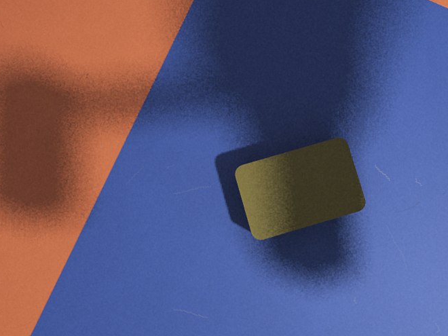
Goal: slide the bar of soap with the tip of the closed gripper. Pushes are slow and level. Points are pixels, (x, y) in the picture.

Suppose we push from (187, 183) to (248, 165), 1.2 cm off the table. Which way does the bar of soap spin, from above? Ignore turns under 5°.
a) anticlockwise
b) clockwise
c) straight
b
